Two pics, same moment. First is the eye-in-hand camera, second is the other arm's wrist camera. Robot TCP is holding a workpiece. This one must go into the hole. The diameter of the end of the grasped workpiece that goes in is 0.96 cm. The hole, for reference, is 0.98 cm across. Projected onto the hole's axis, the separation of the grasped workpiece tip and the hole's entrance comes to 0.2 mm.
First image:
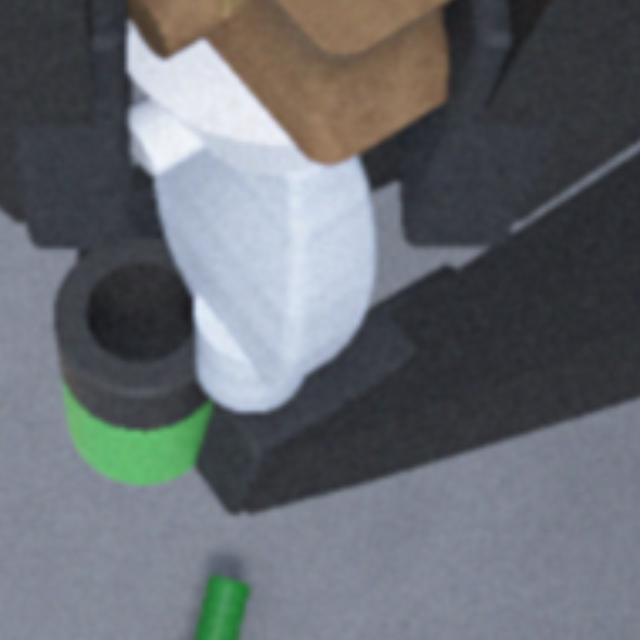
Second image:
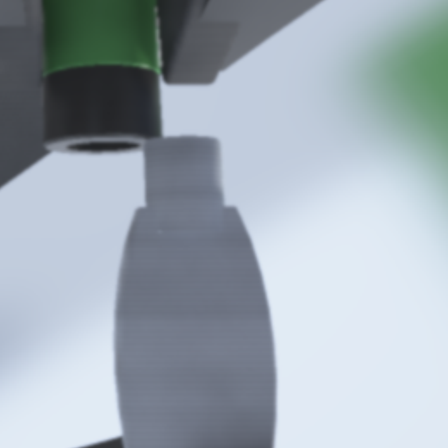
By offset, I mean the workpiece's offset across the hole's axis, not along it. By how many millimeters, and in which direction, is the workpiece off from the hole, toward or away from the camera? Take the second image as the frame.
4.0 mm toward the camera

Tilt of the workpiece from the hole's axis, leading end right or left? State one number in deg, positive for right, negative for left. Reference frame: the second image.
1

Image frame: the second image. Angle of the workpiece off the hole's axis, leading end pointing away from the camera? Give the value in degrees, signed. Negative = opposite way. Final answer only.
-1

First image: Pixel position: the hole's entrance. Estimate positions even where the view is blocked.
(140, 311)

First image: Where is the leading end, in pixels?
(250, 362)

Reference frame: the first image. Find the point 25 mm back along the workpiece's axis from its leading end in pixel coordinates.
(260, 229)

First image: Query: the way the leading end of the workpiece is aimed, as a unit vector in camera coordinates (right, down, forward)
[0.04, 0.50, 0.87]

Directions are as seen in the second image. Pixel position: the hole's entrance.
(103, 146)

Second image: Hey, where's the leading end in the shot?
(181, 141)

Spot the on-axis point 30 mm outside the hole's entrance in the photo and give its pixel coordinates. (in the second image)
(112, 391)

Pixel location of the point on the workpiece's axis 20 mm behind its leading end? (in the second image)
(189, 308)

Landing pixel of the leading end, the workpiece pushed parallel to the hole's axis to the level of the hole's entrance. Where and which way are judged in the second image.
(181, 139)

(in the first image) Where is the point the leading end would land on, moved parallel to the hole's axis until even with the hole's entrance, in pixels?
(249, 363)
